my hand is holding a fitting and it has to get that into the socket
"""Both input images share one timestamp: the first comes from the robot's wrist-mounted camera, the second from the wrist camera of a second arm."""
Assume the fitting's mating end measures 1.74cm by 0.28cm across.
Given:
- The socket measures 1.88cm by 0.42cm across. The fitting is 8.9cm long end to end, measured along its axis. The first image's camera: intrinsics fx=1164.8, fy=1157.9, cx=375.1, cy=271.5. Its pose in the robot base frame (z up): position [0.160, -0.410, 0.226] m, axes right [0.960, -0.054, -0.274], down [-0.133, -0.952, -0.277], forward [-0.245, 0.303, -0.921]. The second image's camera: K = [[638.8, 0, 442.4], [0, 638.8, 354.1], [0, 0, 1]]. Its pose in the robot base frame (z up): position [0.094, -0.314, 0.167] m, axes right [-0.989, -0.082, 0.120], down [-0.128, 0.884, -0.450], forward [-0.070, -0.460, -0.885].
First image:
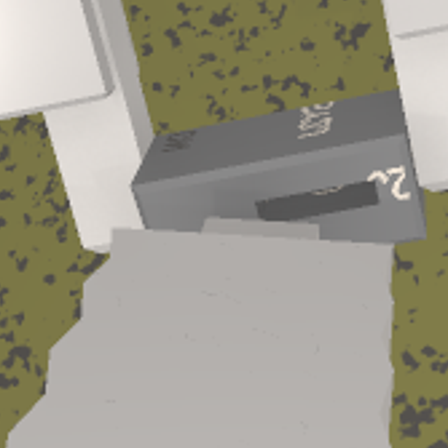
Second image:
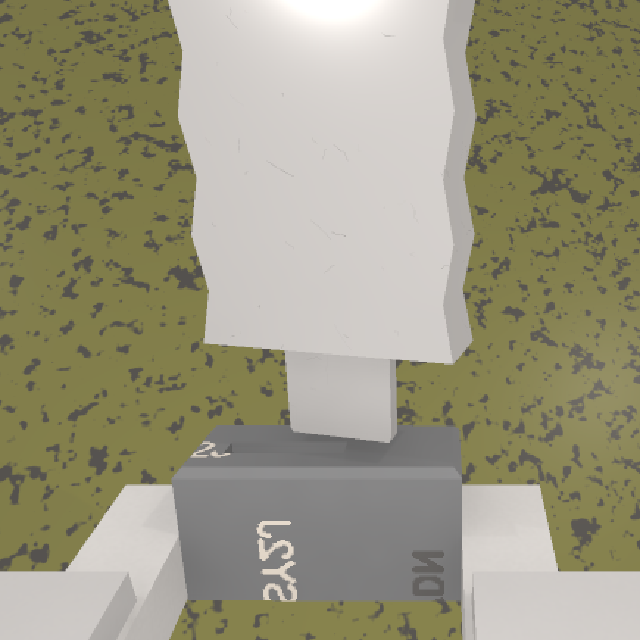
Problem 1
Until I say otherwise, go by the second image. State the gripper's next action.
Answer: Turn the fitting 15.3° counterclockwise, as seen from its tail end. Shift the fitting 9.1 mm left. Then push it straight in.
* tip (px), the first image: [263, 228]
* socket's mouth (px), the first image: [317, 202]
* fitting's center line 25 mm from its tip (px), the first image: [244, 307]
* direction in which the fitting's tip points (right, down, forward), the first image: [0.01, -0.47, 0.88]
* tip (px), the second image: [343, 433]
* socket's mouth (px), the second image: [286, 447]
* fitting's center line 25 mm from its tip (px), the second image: [336, 280]
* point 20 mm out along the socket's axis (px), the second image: [277, 326]
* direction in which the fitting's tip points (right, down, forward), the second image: [0.00, 0.96, 0.29]
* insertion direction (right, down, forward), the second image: [0.00, 0.96, 0.29]
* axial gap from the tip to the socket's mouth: 1.6 mm
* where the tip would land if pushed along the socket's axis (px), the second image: [344, 442]
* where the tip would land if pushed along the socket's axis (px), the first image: [264, 223]
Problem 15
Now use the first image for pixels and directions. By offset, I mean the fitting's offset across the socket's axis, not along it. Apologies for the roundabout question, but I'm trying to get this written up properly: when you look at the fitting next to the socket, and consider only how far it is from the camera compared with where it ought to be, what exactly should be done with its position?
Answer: Move it closer to the camera
